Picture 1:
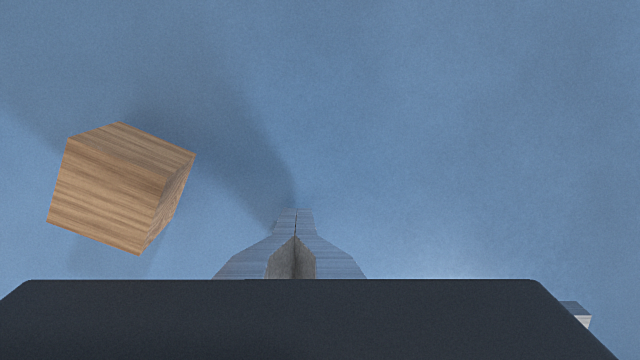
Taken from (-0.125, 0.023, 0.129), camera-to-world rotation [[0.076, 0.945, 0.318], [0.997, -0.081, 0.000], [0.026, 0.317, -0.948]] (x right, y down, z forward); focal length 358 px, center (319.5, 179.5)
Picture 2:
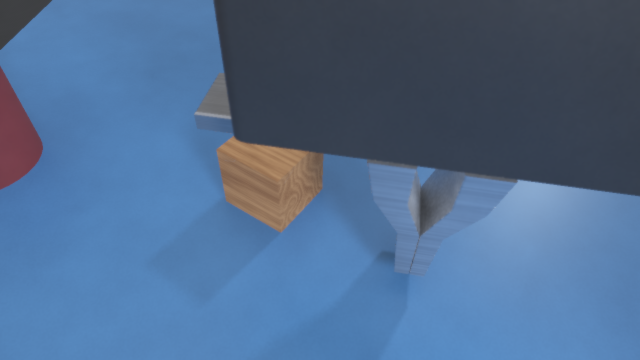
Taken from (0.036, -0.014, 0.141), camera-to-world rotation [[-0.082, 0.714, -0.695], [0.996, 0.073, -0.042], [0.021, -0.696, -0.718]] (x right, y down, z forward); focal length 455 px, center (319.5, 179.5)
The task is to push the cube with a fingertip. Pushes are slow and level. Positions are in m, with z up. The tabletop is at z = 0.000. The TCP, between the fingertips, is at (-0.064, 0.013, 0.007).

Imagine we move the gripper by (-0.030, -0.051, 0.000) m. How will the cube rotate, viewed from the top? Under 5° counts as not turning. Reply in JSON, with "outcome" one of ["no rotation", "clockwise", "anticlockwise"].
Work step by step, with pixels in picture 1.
The push goes from (297, 235) to (143, 169).
In picture 1, it goes mostly left.
The center of mass is at (128, 184). Projected to the push's height, it's at (138, 178).
The push's line passes above the center of mass.
Pushing left, above the center of mass, turns it counterclockwise.
Answer: {"outcome": "anticlockwise"}

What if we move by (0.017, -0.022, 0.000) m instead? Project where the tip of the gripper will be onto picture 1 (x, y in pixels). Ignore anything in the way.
(245, 279)

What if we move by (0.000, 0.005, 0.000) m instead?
(310, 234)

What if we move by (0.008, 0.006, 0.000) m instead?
(314, 253)
